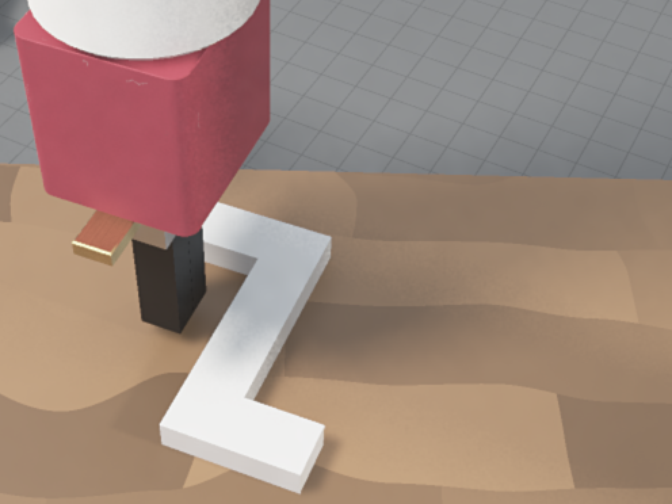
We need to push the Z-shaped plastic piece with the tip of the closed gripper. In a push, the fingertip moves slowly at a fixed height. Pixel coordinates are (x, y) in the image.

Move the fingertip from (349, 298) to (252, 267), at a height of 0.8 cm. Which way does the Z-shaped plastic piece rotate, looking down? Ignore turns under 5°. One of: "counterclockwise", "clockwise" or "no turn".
counterclockwise
